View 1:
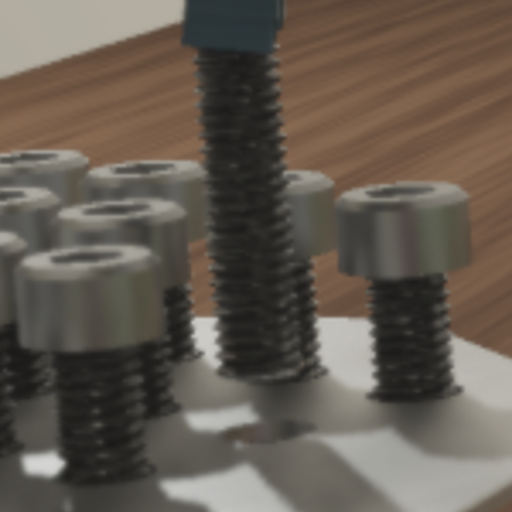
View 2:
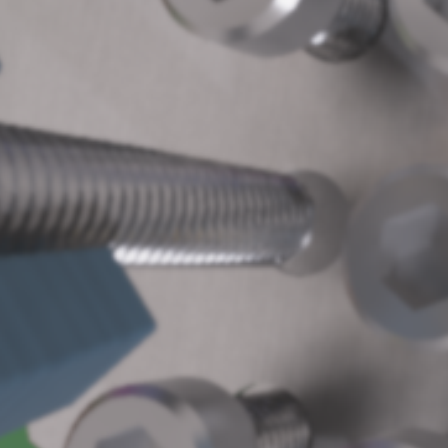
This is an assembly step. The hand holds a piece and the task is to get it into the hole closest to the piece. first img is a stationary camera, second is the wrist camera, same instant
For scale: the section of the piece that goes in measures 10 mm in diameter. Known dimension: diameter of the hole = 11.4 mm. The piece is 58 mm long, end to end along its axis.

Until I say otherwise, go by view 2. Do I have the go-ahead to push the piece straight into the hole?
Yes. It's lined up and straight, so slide it straight in.
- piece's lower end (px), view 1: (260, 373)
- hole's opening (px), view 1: (265, 431)
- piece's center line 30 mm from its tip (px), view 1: (239, 105)
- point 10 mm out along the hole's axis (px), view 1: (258, 343)
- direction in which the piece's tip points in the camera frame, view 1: [0.06, 0.99, 0.16]
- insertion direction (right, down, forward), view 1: [0.06, 0.99, 0.16]
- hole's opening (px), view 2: (301, 222)
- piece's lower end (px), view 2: (272, 219)
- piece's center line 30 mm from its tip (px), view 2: (84, 202)
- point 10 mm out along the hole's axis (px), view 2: (255, 218)
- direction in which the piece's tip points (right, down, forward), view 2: [0.26, 0.09, 0.96]
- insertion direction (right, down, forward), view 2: [0.27, 0.09, 0.96]
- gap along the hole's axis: 6.6 mm
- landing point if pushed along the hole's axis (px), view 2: (302, 222)
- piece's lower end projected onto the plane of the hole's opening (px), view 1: (264, 431)
